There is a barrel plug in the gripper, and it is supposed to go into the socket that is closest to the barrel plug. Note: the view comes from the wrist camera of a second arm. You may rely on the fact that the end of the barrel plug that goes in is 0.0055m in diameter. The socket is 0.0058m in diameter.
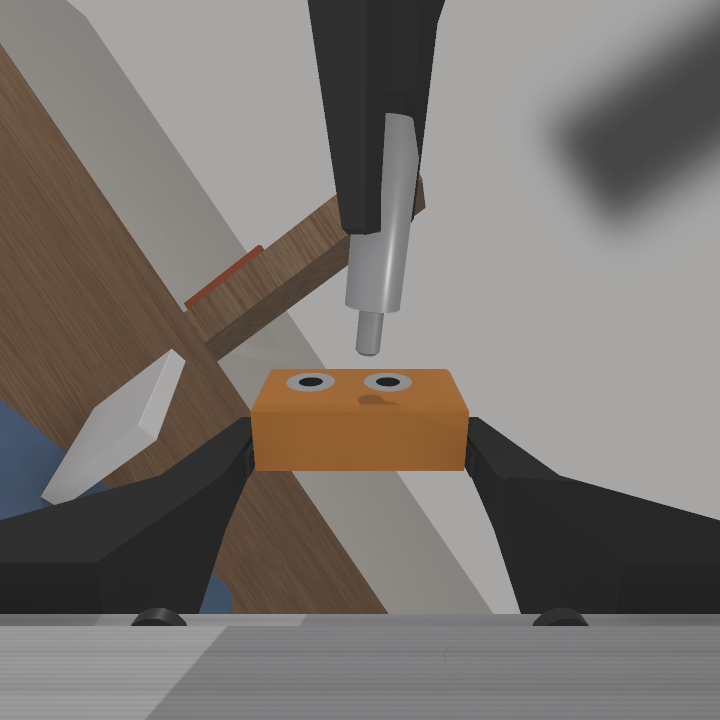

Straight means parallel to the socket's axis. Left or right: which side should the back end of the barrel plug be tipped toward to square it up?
Left
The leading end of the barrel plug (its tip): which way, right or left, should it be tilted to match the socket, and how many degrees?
Right, 6°
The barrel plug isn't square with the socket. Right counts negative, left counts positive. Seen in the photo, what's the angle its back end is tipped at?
-6°
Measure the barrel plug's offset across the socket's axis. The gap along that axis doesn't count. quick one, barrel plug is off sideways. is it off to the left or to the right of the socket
to the left
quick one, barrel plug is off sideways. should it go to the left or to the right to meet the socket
to the right
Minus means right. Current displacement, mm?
4.9 mm
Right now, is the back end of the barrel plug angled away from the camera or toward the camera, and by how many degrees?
Away from the camera, 2 degrees
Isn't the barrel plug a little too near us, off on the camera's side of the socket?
Yes
